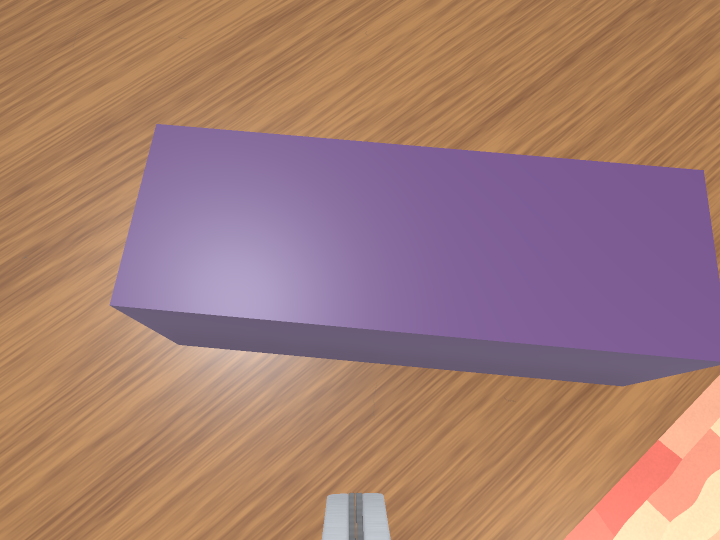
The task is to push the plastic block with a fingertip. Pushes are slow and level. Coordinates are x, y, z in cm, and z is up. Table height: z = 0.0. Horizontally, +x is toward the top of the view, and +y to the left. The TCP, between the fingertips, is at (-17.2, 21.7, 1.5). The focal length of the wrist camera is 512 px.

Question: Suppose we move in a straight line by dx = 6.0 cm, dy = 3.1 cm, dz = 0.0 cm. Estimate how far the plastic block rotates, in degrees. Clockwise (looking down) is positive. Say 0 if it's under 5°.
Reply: 13
